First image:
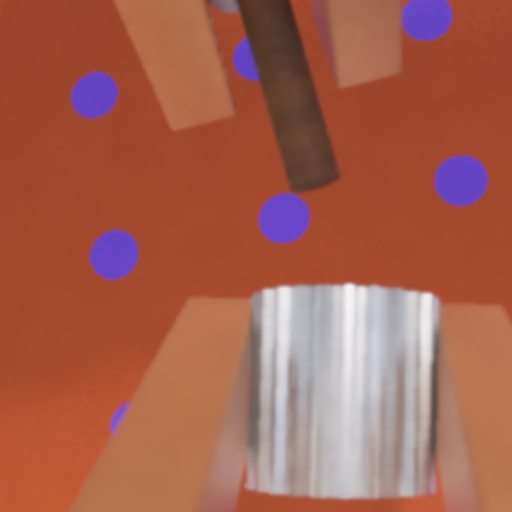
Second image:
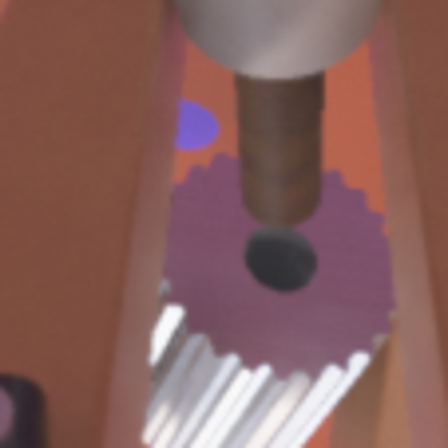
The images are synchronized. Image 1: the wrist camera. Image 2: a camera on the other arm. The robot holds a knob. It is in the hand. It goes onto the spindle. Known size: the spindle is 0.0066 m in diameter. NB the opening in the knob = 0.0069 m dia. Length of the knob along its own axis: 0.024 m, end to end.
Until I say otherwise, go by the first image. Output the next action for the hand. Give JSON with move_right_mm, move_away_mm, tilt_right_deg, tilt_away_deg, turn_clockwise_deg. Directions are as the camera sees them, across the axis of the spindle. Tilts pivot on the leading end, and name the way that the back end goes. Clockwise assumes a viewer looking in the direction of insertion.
{"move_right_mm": 0.3, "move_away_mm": -1.9, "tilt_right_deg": 17, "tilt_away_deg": 2, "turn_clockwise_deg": 0}
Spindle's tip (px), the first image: (315, 183)
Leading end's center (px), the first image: (346, 298)
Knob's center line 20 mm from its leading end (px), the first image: (342, 457)
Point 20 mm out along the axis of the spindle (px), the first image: (359, 336)
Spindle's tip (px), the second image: (281, 192)
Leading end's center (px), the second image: (280, 258)
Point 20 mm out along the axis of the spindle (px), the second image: (283, 302)
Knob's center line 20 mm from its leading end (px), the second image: (222, 351)
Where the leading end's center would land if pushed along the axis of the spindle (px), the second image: (279, 172)
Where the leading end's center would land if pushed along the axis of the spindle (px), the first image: (314, 187)

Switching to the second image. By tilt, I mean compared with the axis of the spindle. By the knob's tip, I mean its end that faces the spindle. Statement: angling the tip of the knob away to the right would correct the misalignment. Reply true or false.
false

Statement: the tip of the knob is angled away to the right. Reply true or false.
true

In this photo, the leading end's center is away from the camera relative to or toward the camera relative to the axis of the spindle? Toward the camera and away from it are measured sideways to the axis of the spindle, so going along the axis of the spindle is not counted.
Away
